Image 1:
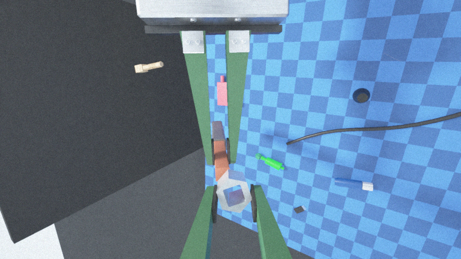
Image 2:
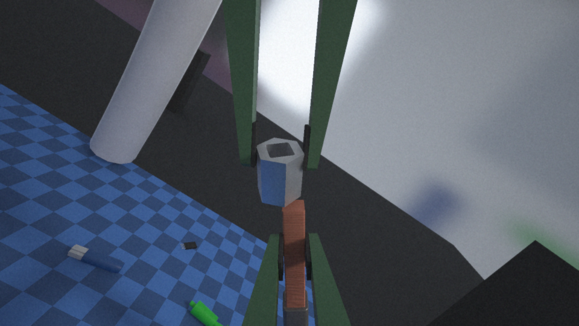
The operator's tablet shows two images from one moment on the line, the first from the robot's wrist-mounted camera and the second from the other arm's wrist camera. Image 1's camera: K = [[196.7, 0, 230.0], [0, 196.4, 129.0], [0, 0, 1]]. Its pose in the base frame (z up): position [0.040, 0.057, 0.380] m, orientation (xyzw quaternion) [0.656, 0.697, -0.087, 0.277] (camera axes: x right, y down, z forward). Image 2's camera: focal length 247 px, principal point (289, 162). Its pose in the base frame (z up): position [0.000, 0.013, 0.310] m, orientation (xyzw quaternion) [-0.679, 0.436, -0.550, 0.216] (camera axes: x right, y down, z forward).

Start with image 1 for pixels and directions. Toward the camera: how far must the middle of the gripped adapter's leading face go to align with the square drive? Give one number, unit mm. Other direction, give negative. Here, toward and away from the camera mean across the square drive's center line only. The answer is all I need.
7

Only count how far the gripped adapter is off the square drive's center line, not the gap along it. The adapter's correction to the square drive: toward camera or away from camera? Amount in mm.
Toward camera, 7 mm.
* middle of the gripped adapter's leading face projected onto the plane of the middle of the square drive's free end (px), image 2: (279, 200)

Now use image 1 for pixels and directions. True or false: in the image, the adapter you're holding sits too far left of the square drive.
False

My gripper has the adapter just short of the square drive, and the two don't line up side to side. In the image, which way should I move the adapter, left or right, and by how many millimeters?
Left, 8 mm
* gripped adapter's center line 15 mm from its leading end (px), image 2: (279, 172)
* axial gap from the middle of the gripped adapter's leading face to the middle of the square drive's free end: 6 mm
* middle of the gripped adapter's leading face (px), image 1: (232, 183)

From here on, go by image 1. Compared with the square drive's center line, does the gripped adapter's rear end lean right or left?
left
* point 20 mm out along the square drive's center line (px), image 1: (224, 187)
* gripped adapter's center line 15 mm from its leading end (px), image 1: (233, 189)

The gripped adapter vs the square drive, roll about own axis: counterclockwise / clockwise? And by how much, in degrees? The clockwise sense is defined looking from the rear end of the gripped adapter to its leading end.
16° counterclockwise

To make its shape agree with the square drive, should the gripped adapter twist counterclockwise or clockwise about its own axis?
clockwise
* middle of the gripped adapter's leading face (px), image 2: (278, 192)
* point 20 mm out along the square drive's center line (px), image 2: (292, 173)
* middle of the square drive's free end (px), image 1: (222, 174)
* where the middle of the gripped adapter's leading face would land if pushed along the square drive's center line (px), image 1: (232, 180)
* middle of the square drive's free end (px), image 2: (293, 205)

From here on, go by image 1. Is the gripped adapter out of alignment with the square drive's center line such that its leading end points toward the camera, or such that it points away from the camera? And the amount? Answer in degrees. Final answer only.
15° away

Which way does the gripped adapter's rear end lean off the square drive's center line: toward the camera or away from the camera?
toward

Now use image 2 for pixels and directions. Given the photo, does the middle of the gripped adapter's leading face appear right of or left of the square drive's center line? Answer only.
left
